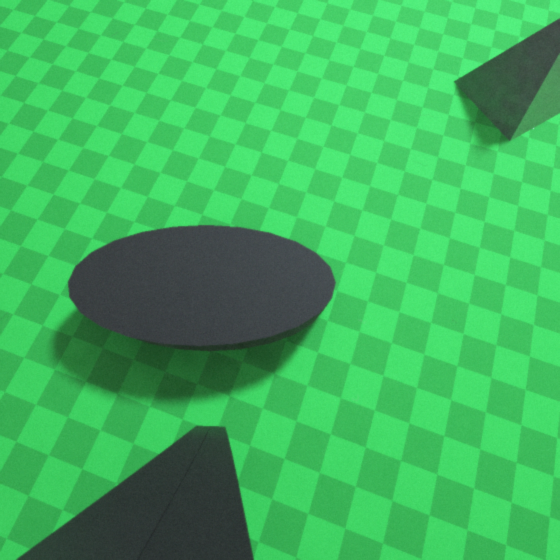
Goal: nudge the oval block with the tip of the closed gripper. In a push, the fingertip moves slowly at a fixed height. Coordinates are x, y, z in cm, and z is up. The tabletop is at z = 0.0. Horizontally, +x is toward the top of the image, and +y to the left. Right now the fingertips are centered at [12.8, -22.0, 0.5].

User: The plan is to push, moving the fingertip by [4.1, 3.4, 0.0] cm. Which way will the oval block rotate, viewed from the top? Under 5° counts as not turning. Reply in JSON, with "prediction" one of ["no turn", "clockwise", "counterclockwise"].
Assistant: {"prediction": "clockwise"}
